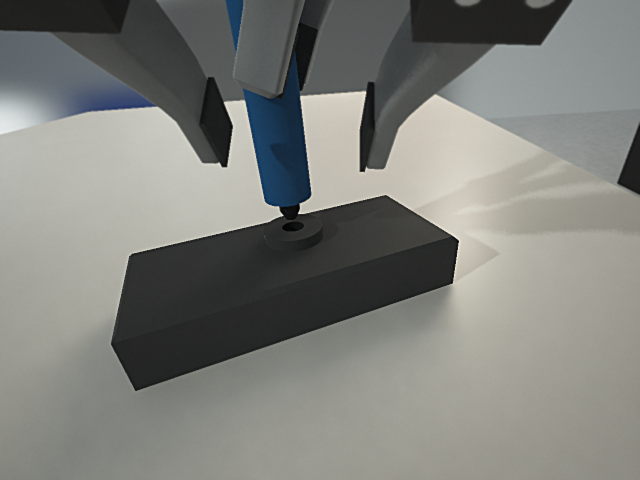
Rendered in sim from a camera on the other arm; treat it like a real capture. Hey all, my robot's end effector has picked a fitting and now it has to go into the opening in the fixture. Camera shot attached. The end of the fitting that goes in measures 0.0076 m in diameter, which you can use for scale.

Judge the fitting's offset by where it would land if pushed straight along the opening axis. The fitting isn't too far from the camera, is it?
Yes, it is.
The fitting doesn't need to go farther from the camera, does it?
No, it doesn't.
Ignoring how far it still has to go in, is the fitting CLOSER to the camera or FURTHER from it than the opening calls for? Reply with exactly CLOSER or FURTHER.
FURTHER
